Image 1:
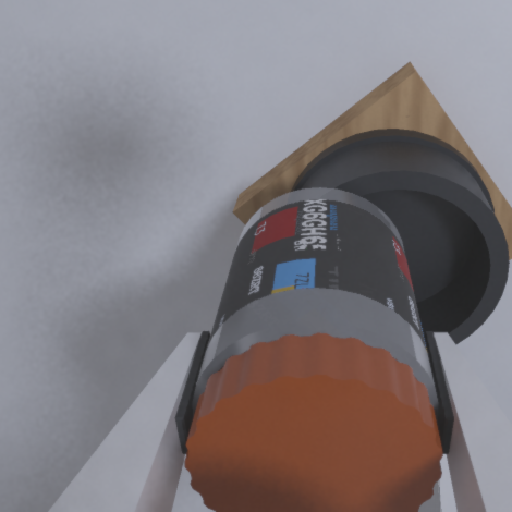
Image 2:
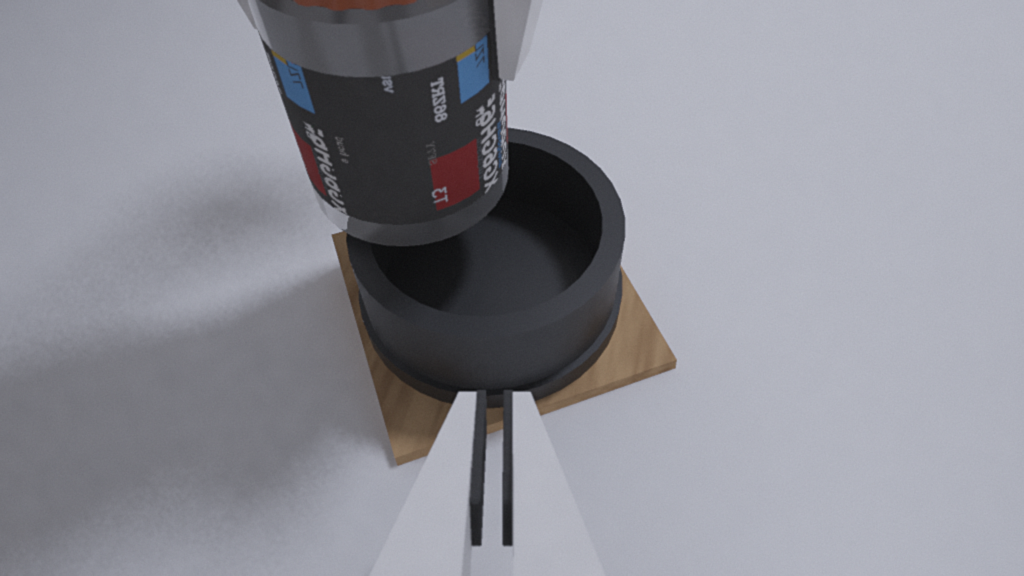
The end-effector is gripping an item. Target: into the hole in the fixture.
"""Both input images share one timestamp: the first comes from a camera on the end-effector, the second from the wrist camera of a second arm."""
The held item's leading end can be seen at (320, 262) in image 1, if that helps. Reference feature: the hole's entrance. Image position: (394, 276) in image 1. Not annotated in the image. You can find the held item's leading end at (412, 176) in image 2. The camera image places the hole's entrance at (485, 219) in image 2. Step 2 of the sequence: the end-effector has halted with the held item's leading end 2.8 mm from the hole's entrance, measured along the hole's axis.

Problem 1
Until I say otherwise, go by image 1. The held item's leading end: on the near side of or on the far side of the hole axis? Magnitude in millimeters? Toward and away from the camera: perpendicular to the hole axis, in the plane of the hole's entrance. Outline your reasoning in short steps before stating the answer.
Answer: Image 1: leading end at (320, 262), hole at (394, 276)
Image 2: leading end at (412, 176), hole at (485, 219)
Let g be the gap along the axis, d the offset away from image 1's camera, and s the offset to the right in image 1
s ≈ -25.0 mm
In image 1 it looks -8.6 mm out along the axis: 0.56 g + 0.83 d + 0.1 s = -8.6
In image 2 it looks 14.4 mm out along the axis: 0.67 g - 0.7 d - 0.24 s = 14.4
Solving: g = 2.8 mm, d = -9.3 mm
Final answer: 9.3 mm to the near side
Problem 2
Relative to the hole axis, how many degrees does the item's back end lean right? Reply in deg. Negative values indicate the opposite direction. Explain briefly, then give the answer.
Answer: Leading end at (320, 262)
50 mm back along its center line: (317, 363)
If it were straight, that would be at (315, 363)
The difference has a component of 2.2 px right
At about 3.83 px/mm, that's 2.2 / 3.83 = 0.6 mm
Its back end leans asin(0.6 / 50) = 1° that way, so its leading end points left
Final answer: 1
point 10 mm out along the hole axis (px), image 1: (396, 293)
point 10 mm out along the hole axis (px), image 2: (483, 195)
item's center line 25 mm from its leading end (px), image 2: (400, 108)
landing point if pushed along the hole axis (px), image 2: (413, 182)
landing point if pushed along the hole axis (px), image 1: (320, 257)
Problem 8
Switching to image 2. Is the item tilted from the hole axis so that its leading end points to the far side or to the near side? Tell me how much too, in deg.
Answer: 0 deg
